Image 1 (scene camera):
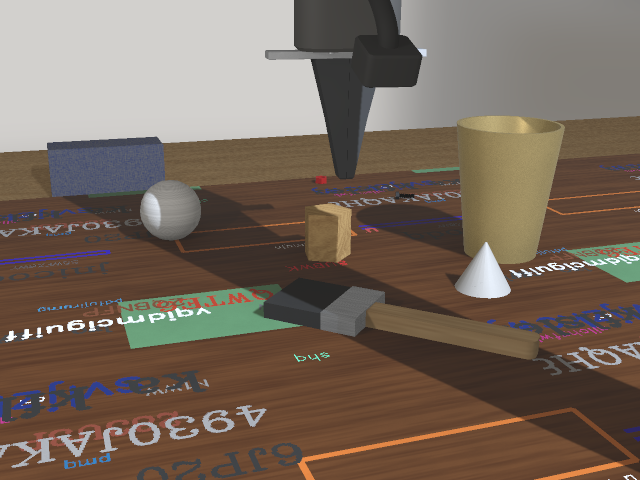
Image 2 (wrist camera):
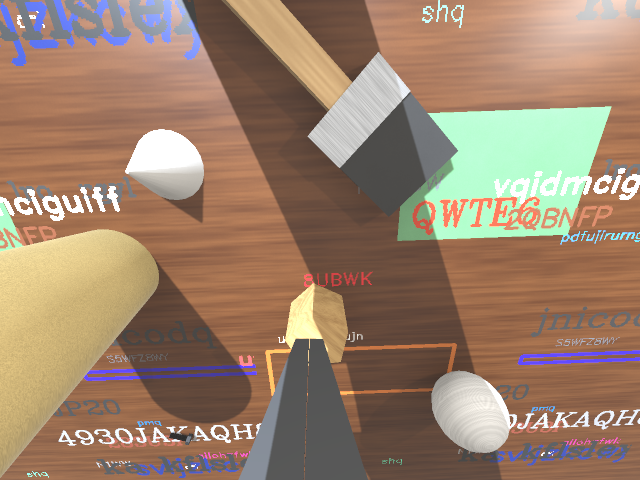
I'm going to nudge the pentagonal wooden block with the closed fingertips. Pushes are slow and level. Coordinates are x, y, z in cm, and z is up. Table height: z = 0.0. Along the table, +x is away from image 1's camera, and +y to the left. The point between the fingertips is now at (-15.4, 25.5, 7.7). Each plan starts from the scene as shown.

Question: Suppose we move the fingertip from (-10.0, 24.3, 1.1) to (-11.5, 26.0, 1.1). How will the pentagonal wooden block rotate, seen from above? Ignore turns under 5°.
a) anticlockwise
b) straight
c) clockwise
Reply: b

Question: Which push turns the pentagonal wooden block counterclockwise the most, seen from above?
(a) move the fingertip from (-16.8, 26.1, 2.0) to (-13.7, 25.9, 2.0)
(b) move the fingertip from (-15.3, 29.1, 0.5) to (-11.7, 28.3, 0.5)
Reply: (a)

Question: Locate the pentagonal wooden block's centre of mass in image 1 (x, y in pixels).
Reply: (326, 232)
